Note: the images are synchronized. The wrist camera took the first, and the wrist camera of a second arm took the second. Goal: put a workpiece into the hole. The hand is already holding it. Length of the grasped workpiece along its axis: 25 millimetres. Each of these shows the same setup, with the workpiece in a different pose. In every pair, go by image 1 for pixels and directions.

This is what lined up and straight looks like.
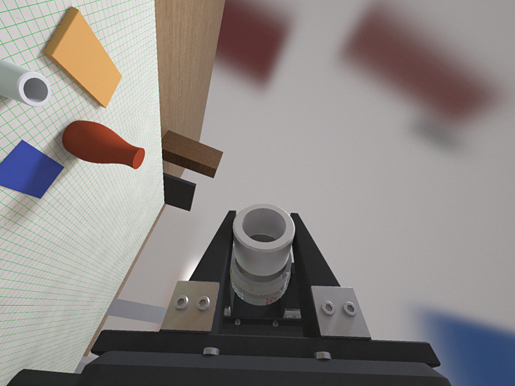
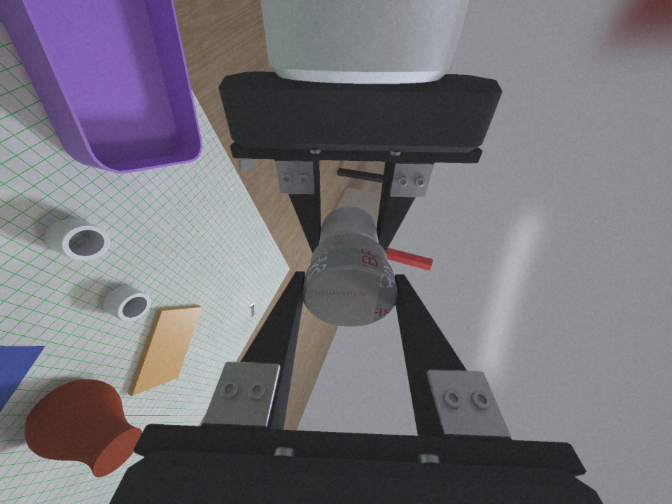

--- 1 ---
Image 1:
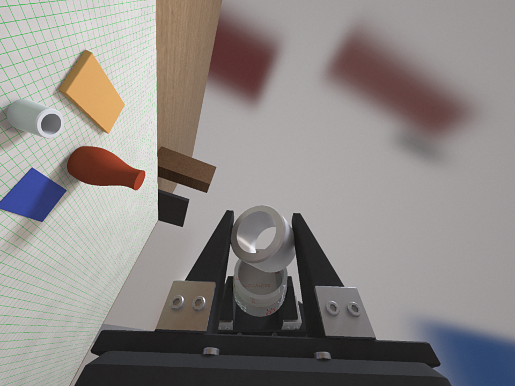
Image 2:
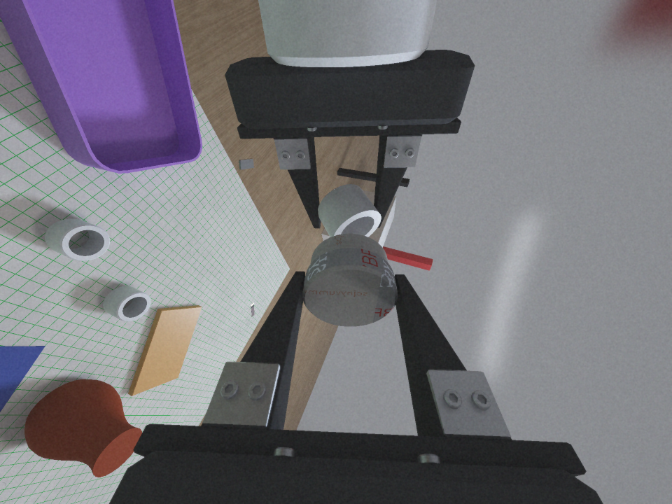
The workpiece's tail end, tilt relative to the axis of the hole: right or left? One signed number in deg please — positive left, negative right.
25
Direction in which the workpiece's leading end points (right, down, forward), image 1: [0.43, 0.53, 0.73]

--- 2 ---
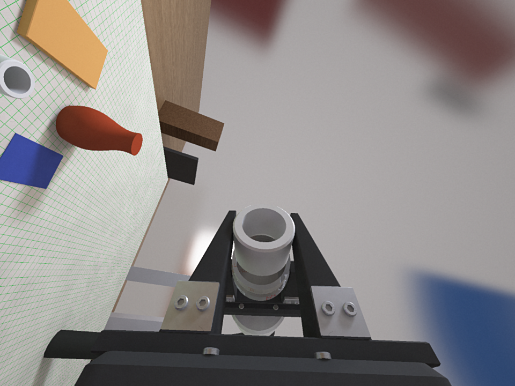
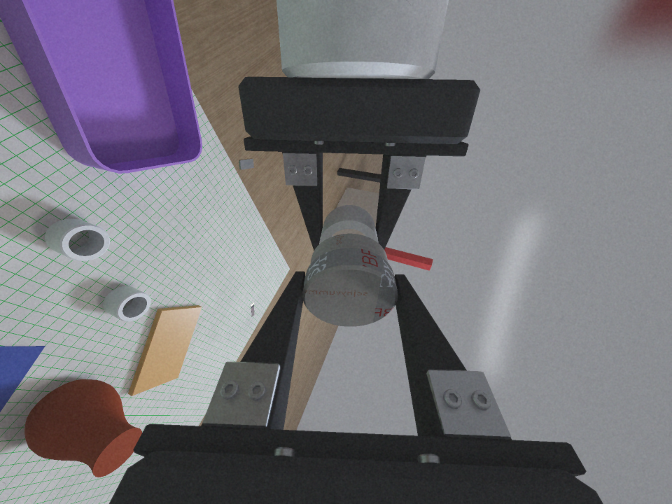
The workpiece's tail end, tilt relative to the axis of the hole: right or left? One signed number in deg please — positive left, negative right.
-1
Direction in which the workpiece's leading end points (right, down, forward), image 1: [-0.03, 0.78, 0.63]

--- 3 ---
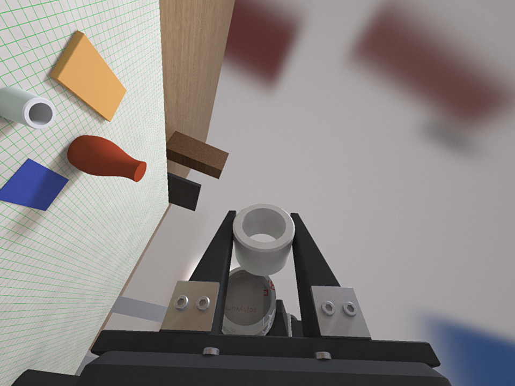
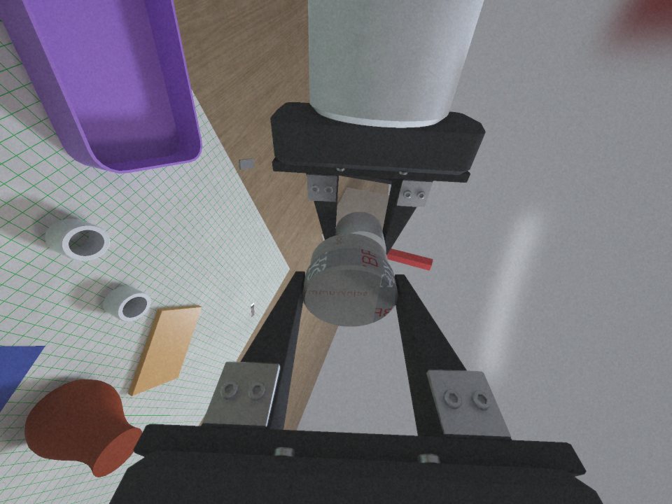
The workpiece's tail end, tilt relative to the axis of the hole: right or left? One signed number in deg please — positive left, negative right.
1
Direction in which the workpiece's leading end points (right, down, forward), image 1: [-0.02, 0.78, 0.63]
